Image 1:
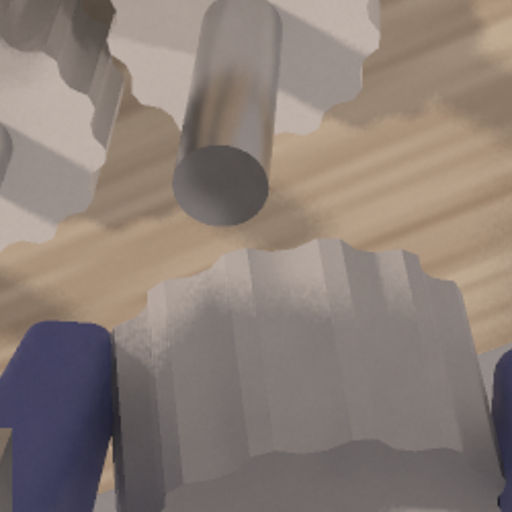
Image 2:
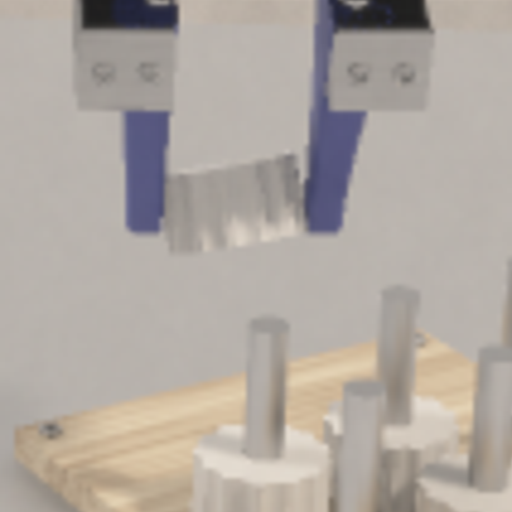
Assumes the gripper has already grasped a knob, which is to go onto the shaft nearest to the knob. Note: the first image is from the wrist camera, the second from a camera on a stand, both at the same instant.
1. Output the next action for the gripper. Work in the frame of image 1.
Tilt the knob's rear end 11.7° left and 19.9° closer to the camera, pivoting on its leading end. Shift the knob 6.3 mm left and 2.1 mm closer to the camera. Then guide it straight on.
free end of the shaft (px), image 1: (220, 186)
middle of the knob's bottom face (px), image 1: (287, 343)
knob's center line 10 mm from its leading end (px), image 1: (307, 472)
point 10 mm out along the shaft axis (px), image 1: (210, 260)
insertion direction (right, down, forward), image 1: [0.05, -0.41, 0.91]
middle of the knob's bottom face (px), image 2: (239, 241)
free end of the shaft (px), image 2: (269, 325)
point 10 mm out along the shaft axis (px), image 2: (272, 277)
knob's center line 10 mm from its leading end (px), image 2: (230, 189)
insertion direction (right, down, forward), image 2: [0.00, 0.92, 0.40]
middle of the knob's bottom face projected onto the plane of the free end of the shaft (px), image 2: (235, 319)
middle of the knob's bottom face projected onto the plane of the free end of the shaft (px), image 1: (295, 215)
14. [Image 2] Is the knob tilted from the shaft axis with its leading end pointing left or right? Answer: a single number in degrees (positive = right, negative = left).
12.7
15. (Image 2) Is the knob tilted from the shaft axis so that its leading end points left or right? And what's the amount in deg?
12.7° right
